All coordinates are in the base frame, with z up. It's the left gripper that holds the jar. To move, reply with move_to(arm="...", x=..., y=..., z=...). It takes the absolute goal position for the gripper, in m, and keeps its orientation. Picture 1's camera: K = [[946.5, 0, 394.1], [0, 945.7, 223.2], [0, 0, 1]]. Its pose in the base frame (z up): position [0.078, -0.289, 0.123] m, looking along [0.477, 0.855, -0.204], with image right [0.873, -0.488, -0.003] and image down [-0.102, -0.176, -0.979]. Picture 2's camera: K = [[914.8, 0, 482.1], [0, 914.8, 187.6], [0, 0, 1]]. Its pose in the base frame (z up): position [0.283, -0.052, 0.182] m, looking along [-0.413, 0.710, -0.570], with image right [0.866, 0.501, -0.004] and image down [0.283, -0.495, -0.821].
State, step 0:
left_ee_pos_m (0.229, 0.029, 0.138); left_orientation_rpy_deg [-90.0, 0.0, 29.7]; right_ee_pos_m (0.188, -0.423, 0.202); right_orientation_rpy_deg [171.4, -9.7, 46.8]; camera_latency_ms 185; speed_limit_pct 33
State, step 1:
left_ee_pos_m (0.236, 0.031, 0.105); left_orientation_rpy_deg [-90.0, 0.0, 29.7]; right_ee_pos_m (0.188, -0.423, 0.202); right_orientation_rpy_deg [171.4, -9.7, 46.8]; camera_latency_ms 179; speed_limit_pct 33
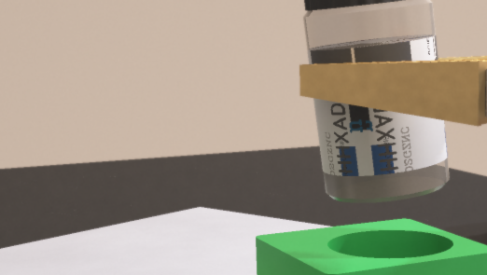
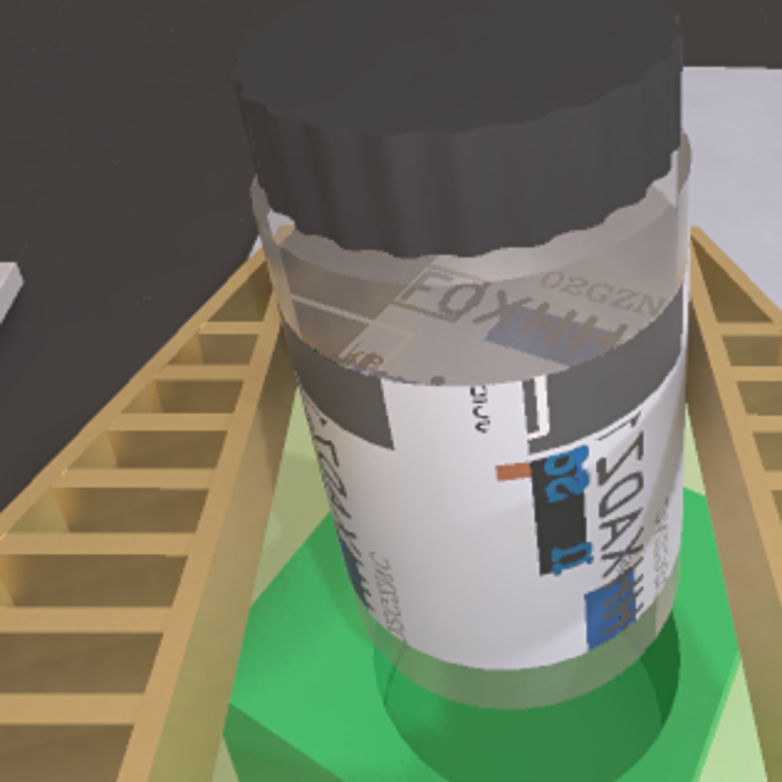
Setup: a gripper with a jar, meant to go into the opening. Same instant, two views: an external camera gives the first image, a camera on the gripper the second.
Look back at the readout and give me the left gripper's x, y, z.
(0.236, 0.031, 0.105)
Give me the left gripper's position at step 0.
(0.229, 0.029, 0.138)
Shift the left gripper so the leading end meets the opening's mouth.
move_to(arm="left", x=0.238, y=0.032, z=0.084)
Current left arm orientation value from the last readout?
[-90.0, 0.0, 29.7]
